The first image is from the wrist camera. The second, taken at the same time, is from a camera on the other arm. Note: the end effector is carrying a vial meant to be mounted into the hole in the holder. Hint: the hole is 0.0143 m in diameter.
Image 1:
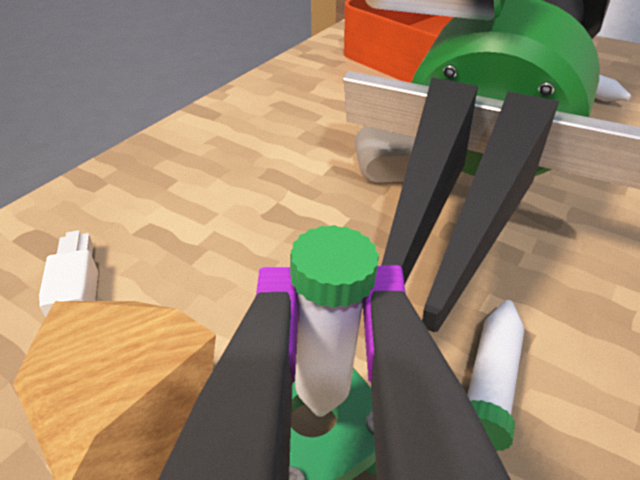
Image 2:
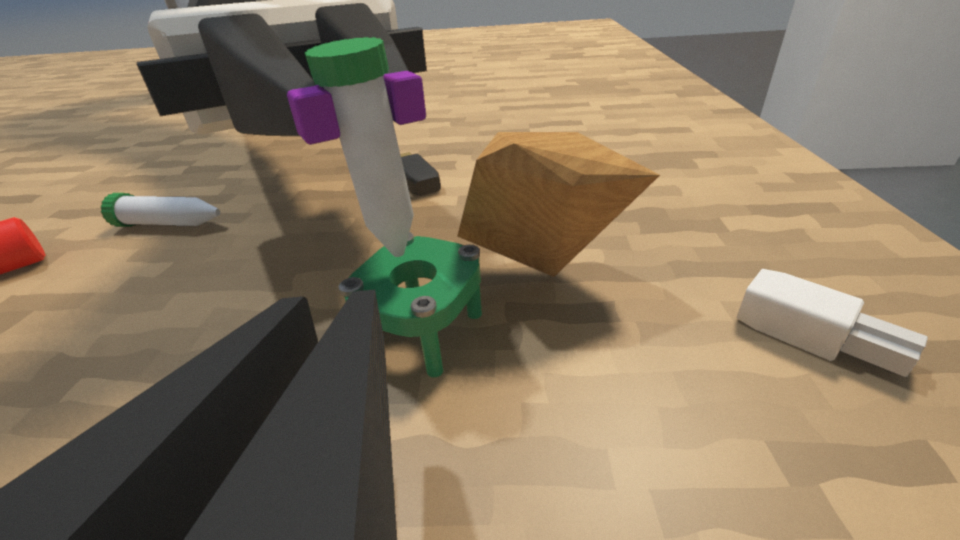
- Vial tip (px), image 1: [320, 410]
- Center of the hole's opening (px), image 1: [312, 412]
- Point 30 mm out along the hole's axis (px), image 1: [310, 346]
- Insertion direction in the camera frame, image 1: [0.01, 0.75, 0.67]
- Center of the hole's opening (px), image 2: [413, 273]
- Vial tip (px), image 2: [398, 253]
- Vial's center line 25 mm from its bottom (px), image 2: [378, 176]
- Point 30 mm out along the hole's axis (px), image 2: [396, 181]
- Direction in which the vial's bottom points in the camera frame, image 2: [0.10, 0.78, 0.61]
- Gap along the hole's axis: 6.4 mm
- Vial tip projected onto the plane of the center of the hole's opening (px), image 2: [402, 271]
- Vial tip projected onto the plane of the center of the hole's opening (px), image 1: [320, 422]
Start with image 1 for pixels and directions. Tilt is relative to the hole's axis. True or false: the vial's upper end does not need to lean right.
true
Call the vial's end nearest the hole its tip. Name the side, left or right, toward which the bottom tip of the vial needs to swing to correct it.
right
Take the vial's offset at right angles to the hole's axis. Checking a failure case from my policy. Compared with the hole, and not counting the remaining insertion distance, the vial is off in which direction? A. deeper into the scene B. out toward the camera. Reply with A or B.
B
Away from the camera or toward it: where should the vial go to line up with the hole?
Away from it
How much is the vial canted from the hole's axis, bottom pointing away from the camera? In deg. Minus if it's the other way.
-1
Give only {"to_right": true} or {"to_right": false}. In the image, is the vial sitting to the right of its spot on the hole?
{"to_right": true}
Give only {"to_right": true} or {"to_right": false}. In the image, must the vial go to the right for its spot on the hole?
{"to_right": false}
